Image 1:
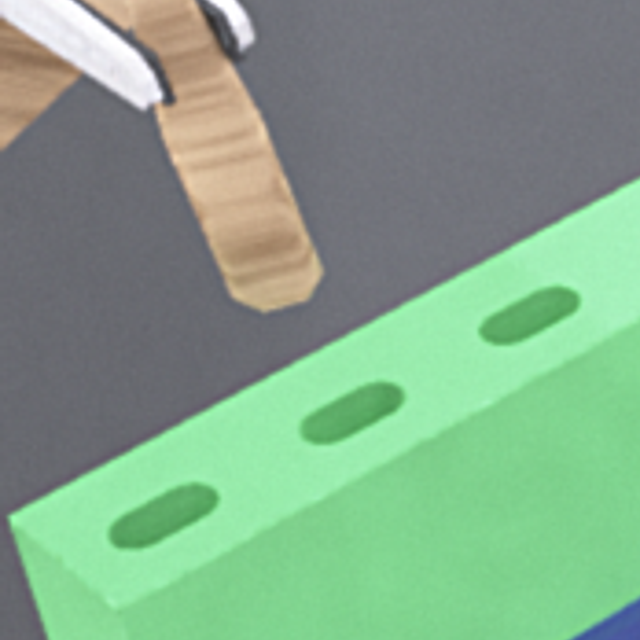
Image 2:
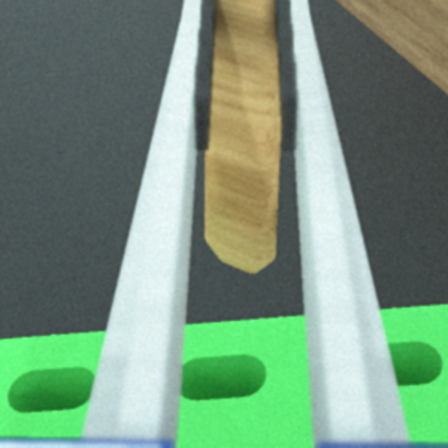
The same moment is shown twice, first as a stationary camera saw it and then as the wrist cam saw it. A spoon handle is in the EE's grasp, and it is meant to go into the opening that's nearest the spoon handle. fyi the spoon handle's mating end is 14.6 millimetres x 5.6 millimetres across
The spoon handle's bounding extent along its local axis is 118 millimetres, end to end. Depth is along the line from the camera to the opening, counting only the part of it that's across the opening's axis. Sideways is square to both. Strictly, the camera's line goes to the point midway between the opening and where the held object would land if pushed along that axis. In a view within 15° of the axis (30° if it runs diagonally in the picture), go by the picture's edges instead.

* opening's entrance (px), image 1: [352, 412]
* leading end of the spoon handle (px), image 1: [283, 298]
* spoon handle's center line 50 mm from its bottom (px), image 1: [189, 72]
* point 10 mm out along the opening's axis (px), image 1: [340, 366]
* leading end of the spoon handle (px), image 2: [239, 261]
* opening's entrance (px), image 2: [220, 376]
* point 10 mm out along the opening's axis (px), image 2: [213, 345]
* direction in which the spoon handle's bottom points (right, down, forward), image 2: [-0.01, 0.89, 0.46]
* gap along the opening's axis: 30.4 mm
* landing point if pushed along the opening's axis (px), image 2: [258, 361]
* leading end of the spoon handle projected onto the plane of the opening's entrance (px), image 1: [321, 443]

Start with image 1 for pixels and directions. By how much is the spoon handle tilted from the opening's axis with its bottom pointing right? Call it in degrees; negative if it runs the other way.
+5.7

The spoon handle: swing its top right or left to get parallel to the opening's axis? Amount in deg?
right, 5.7°

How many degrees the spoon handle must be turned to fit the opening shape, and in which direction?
29.1° counterclockwise

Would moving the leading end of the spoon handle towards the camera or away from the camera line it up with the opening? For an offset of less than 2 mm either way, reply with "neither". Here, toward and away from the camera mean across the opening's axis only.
away

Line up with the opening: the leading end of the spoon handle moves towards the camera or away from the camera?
away

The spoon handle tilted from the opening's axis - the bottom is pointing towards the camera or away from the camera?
away

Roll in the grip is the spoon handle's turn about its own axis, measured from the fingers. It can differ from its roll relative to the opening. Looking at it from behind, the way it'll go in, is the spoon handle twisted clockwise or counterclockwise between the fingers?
clockwise

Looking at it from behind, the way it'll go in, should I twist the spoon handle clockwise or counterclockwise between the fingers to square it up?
counterclockwise
